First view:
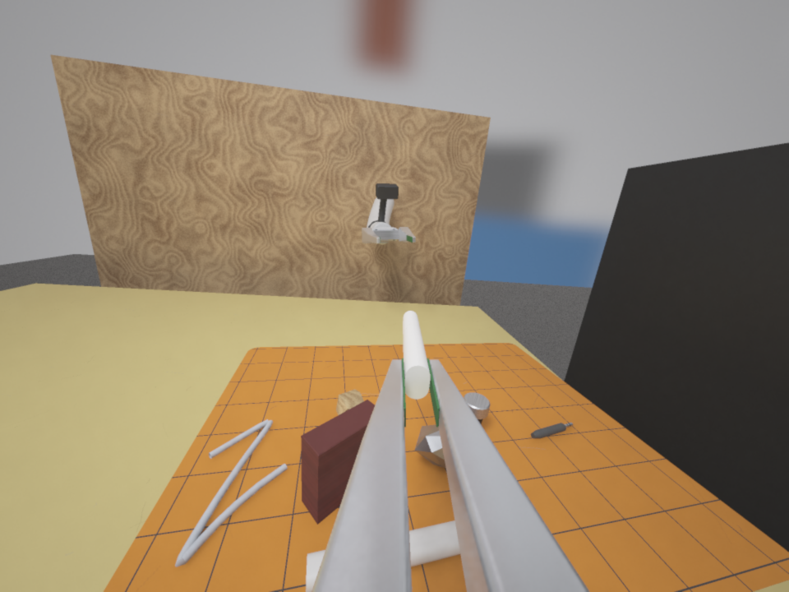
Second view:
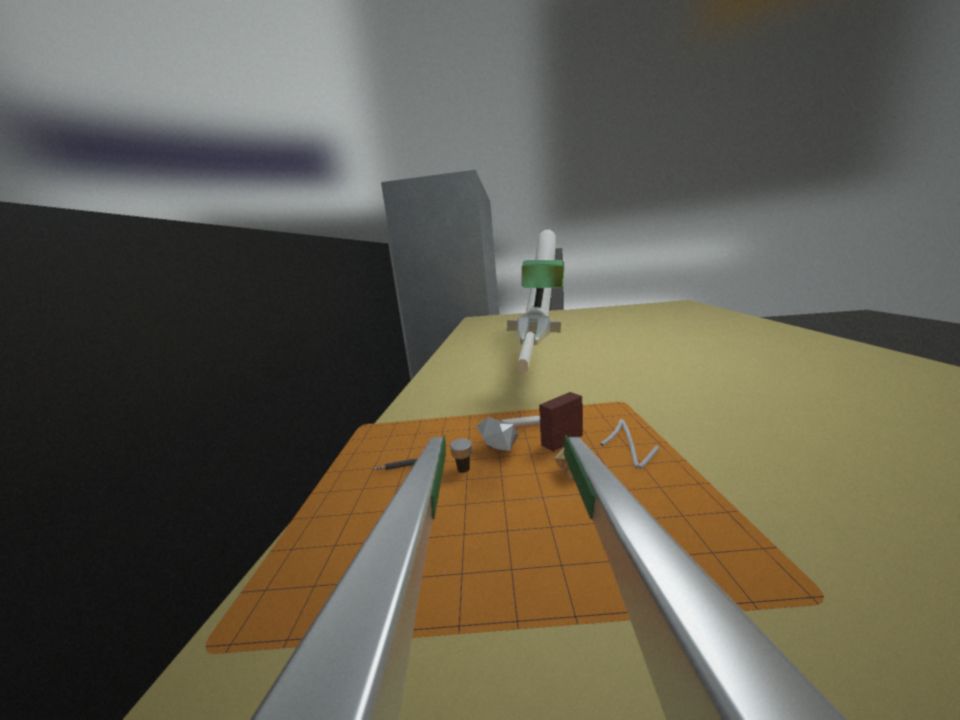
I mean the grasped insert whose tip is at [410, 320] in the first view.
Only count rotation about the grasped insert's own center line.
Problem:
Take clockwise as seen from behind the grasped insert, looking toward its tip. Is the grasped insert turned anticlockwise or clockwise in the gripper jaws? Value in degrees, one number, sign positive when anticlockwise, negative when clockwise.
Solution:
-5
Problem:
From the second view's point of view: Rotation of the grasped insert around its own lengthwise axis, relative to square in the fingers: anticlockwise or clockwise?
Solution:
anticlockwise
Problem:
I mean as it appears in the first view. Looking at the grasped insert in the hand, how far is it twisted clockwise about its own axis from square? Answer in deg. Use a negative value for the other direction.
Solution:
5
